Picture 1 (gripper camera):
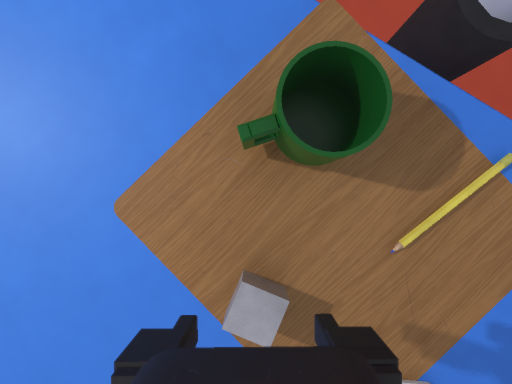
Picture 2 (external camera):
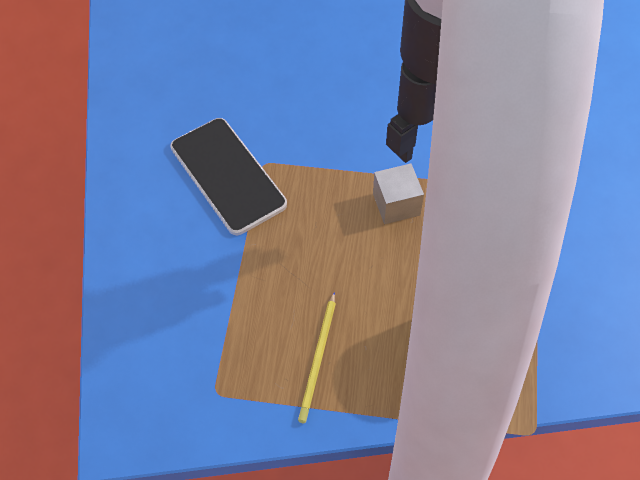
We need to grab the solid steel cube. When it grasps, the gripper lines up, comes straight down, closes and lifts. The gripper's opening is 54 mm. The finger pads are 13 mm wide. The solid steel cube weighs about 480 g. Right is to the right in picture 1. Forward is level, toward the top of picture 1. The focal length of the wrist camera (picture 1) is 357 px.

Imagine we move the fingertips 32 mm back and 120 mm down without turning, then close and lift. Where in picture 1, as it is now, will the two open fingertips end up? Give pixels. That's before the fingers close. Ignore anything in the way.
[222, 309] and [289, 308]

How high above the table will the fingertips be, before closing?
25 mm

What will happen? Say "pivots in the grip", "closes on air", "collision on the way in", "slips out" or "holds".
holds
